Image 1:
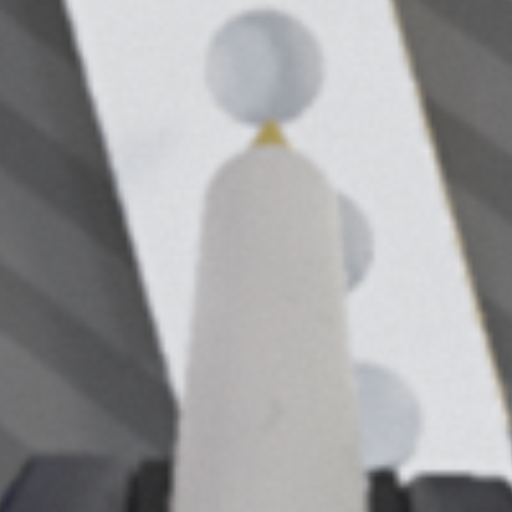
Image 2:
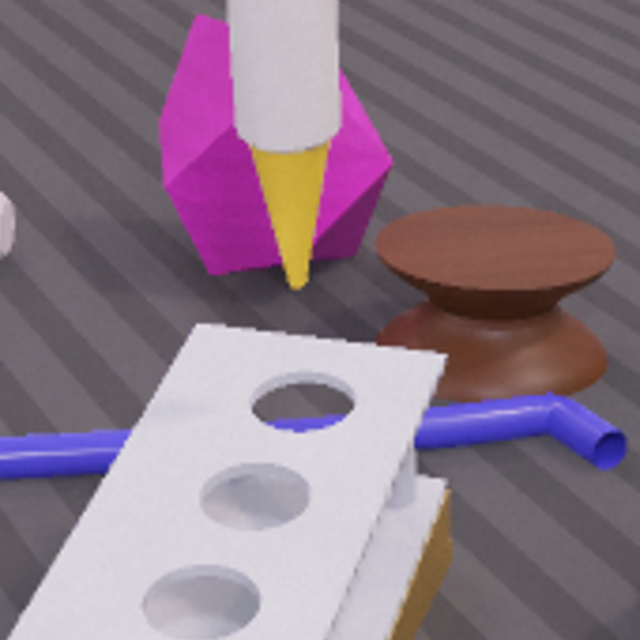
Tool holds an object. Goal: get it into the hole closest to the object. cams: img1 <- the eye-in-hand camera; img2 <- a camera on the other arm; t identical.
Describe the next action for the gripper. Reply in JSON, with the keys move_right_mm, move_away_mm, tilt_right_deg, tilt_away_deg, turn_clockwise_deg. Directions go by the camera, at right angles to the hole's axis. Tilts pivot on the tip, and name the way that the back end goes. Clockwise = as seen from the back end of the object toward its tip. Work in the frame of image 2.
{"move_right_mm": -0.1, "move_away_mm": 1.0, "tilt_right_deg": 0, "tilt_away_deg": 0, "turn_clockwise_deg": 0}
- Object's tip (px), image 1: (270, 129)
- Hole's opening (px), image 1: (264, 68)
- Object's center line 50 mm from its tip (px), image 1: (269, 359)
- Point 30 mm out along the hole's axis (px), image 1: (264, 163)
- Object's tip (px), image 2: (297, 283)
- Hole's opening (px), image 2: (302, 401)
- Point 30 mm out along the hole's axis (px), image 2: (292, 194)
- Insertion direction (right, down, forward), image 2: [0.06, 0.82, 0.57]
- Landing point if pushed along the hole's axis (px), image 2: (303, 405)
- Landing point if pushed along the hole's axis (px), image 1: (269, 75)
